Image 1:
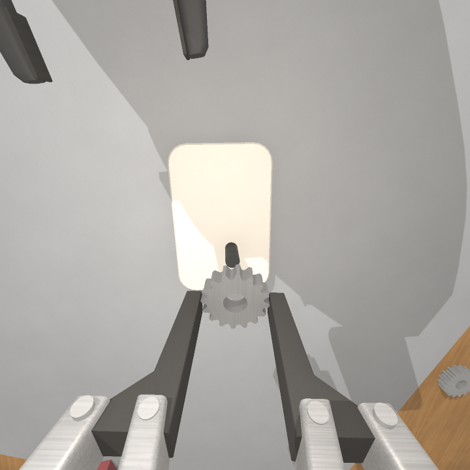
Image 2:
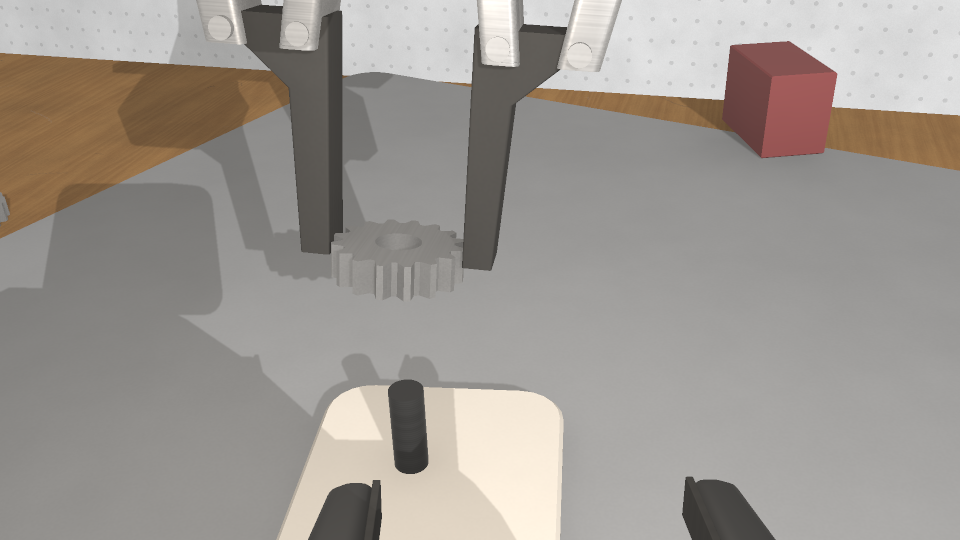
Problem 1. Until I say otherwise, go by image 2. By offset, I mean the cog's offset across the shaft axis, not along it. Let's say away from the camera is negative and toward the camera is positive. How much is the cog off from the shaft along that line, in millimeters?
-1.7 mm

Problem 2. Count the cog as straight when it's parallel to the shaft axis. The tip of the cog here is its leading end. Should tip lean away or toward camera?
away

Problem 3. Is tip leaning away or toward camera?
toward

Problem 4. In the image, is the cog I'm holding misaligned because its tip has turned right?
No
